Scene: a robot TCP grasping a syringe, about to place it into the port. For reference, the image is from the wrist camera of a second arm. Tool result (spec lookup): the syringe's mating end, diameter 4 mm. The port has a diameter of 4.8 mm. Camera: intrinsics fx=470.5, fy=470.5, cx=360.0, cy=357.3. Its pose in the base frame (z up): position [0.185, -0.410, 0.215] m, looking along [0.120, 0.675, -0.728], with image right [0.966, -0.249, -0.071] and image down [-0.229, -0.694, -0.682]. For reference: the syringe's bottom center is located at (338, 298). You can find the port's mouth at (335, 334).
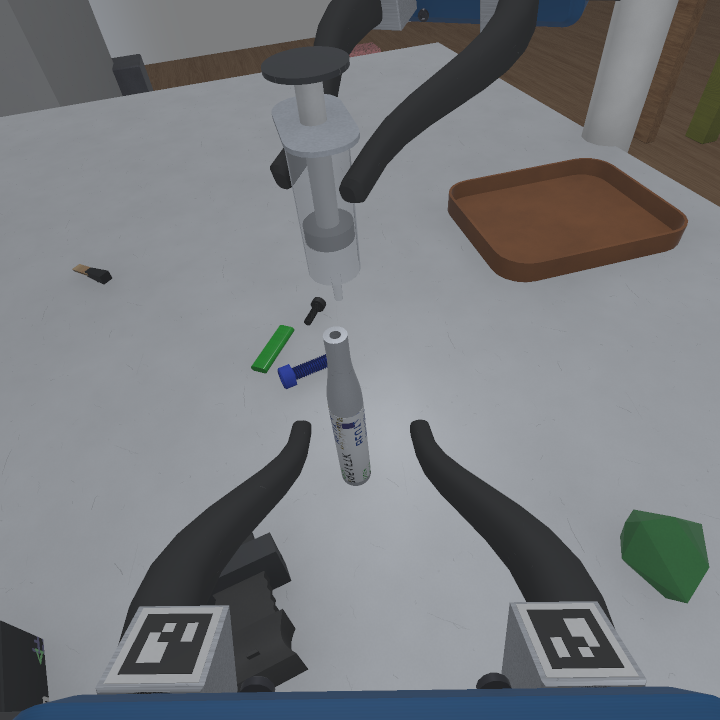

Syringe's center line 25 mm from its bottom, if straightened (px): (331, 244)
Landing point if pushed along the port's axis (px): (342, 325)
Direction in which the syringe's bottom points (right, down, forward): [0.07, 0.65, 0.76]
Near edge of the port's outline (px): (335, 338)
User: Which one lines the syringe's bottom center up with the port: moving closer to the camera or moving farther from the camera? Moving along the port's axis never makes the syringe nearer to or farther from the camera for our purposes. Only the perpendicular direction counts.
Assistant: Closer
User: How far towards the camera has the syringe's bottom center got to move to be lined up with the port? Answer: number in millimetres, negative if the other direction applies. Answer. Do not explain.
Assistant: +5.3
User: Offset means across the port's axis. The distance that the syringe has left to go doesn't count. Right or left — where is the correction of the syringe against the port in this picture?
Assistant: Left
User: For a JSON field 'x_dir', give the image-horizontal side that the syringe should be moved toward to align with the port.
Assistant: left
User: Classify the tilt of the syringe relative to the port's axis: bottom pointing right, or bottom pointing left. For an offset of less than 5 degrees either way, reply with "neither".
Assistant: neither
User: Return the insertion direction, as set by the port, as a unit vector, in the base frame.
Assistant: [0.00, 0.00, -1.00]
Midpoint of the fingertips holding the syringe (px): (313, 187)
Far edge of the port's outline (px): (334, 330)
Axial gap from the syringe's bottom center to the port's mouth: 14.5 mm
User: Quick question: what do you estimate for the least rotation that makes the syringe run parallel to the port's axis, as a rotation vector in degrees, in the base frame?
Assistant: [-3, 1, 0]
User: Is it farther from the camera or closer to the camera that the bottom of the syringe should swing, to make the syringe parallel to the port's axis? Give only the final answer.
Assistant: Closer
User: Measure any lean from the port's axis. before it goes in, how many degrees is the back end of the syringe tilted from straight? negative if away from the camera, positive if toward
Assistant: +3°
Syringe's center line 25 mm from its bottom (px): (331, 246)
